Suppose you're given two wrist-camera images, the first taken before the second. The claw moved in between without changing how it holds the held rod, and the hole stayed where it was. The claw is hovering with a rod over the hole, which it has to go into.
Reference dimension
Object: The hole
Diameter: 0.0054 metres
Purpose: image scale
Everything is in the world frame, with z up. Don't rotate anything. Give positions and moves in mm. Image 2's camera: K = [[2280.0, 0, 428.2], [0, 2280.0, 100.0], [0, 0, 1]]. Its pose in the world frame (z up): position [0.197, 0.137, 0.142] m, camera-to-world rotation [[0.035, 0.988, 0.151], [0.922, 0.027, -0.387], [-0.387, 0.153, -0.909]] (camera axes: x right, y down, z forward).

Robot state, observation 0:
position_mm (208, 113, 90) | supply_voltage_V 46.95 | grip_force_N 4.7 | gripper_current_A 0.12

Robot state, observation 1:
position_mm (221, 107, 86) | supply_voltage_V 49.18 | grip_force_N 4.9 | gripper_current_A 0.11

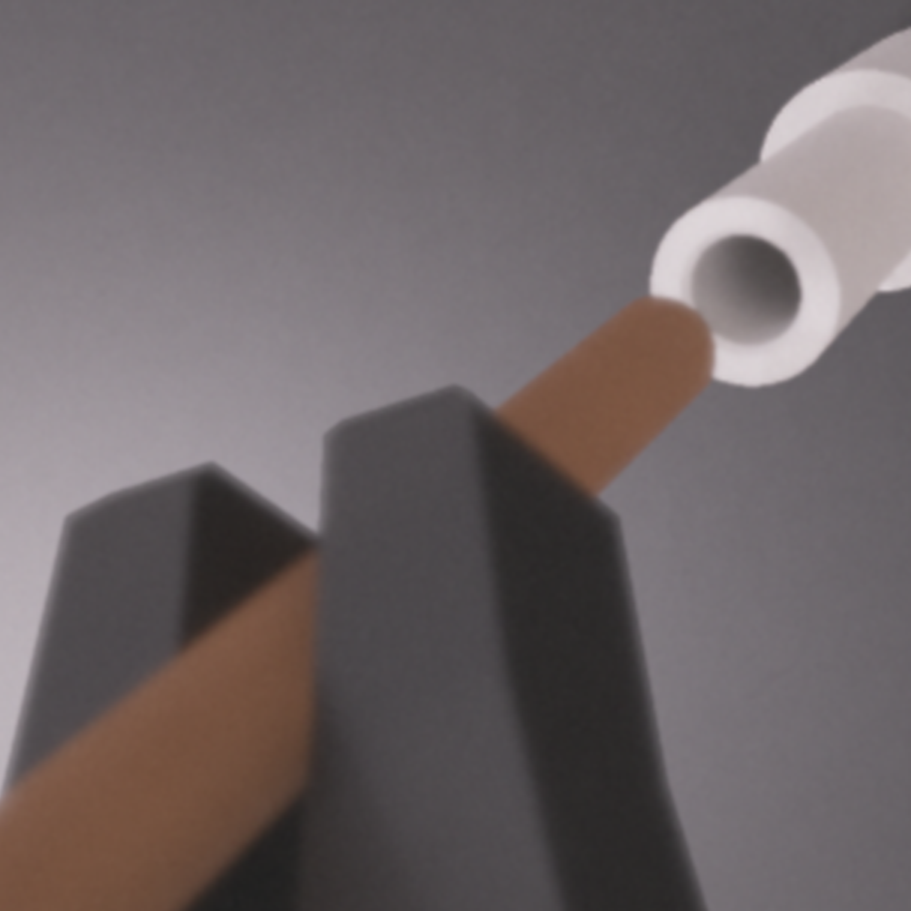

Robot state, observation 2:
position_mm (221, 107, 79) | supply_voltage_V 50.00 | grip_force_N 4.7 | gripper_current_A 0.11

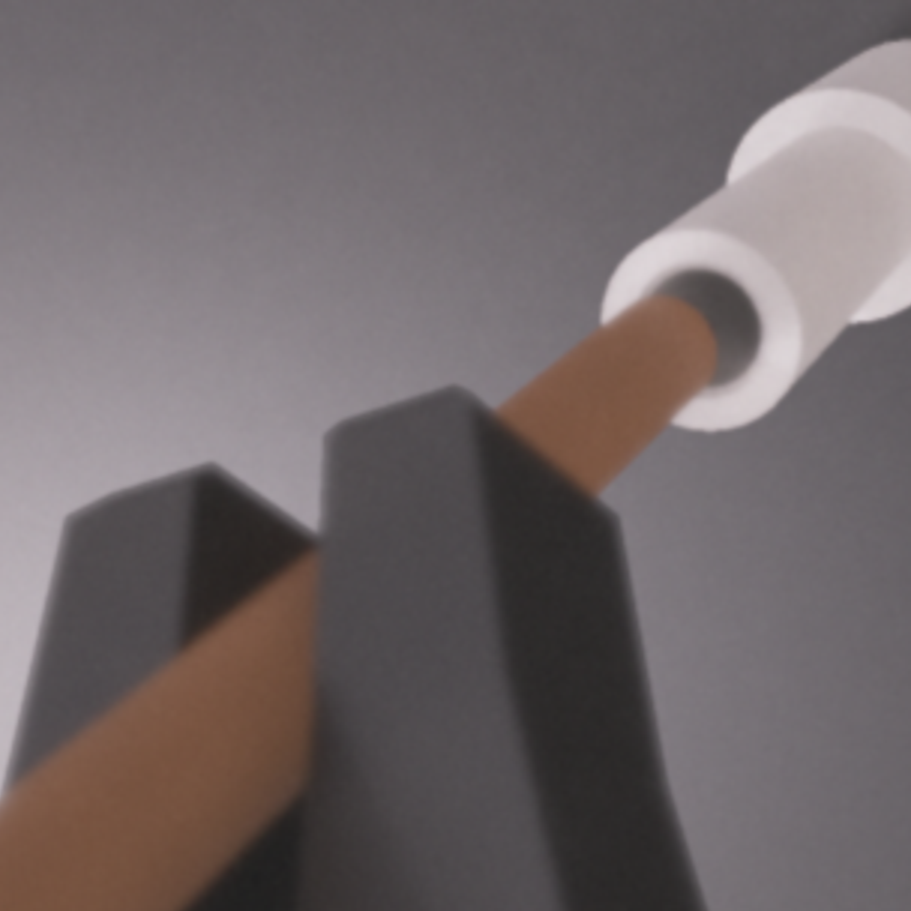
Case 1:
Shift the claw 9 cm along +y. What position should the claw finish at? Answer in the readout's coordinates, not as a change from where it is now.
(221, 197, 79)
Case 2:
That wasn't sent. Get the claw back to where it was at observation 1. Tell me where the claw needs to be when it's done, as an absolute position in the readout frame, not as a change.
(221, 107, 86)
